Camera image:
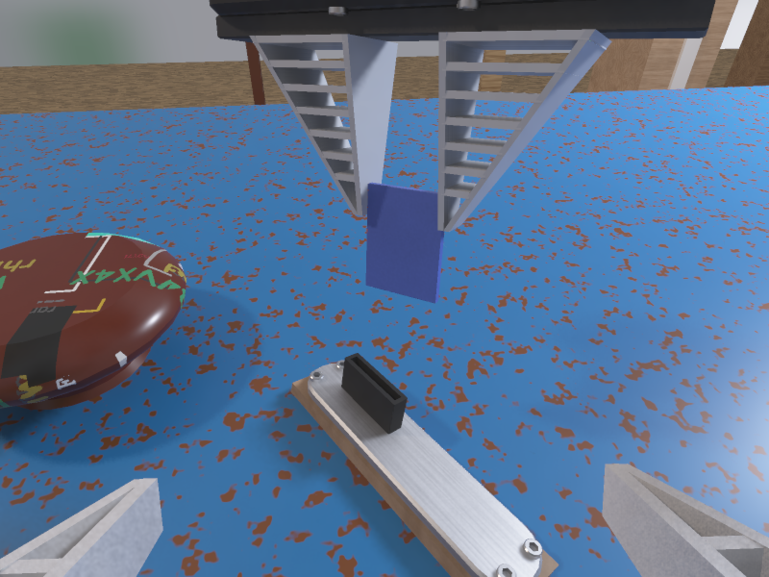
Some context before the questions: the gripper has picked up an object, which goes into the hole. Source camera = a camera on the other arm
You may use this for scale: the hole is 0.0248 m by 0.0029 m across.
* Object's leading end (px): x=400, y=293
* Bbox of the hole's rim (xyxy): [350, 356, 401, 400]
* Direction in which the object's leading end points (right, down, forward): [-0.04, 0.92, 0.39]
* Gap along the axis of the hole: 37 mm
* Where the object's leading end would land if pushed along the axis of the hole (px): x=384, y=385
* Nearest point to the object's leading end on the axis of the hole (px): x=390, y=286
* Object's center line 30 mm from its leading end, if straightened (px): x=417, y=199
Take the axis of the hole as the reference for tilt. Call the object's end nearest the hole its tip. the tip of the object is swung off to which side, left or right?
right
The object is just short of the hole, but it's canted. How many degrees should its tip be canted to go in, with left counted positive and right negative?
+7°
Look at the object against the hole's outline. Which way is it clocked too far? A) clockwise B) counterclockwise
B
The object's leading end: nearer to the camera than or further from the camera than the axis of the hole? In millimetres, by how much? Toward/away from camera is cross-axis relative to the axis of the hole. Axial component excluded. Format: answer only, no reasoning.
Nearer, 3 mm
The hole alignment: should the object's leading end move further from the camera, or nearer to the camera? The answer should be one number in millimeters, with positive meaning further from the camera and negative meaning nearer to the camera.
3
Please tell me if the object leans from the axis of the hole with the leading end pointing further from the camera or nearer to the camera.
Nearer
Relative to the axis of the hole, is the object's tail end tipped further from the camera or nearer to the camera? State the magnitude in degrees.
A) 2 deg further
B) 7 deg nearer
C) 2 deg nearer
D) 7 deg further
D
